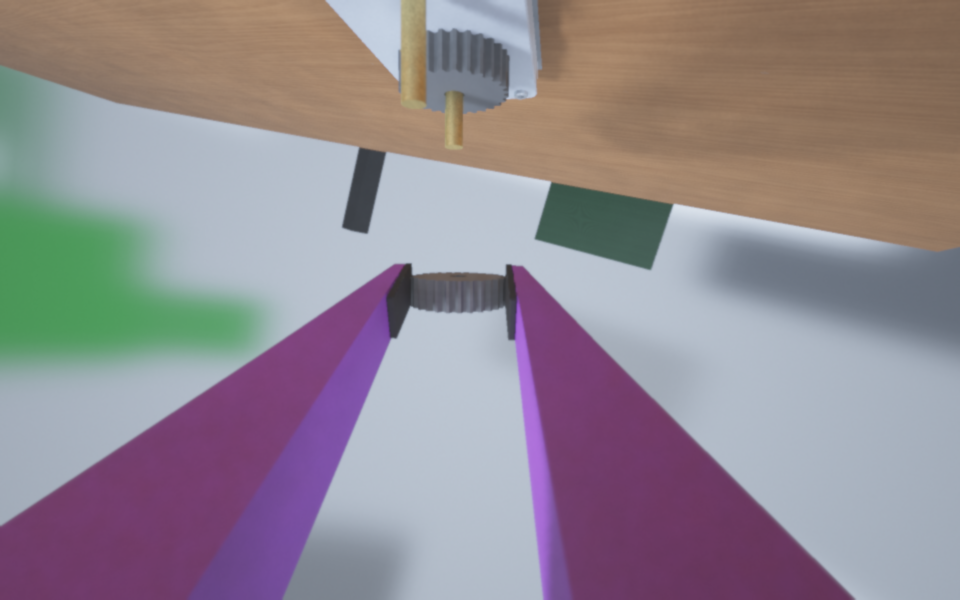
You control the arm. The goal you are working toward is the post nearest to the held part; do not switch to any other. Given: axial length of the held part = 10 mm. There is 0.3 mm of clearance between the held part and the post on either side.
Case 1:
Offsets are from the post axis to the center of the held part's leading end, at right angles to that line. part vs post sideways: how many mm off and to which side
2 mm, right
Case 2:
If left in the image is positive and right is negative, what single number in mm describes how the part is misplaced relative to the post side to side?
-2 mm
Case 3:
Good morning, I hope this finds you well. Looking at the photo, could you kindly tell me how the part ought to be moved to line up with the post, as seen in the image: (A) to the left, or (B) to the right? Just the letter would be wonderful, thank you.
A
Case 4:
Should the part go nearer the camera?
Yes
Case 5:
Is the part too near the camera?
No
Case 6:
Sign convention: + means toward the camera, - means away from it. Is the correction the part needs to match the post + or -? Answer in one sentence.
The correction is +.
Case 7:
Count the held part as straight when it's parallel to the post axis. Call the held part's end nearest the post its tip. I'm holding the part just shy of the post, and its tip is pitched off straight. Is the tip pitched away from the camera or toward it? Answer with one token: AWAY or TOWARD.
TOWARD
